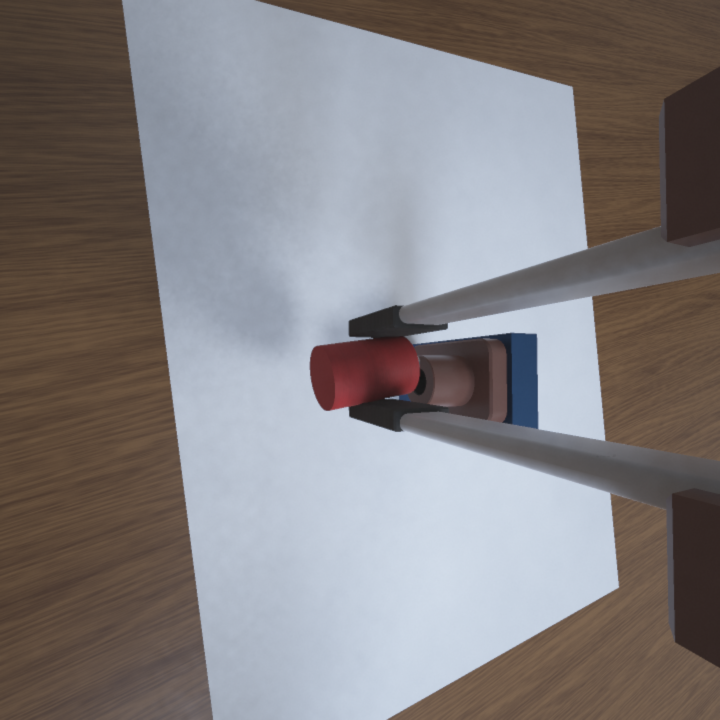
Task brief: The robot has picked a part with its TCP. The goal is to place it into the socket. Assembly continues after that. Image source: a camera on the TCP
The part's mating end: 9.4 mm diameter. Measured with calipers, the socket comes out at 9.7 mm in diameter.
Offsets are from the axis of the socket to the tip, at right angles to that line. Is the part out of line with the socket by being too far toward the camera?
Yes

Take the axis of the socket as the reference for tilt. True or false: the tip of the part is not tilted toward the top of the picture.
False

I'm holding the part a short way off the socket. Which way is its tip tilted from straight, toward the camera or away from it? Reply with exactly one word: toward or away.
away

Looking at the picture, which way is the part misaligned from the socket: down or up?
Up

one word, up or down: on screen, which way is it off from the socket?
up

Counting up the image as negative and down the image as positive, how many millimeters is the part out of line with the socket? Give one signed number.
-7 mm
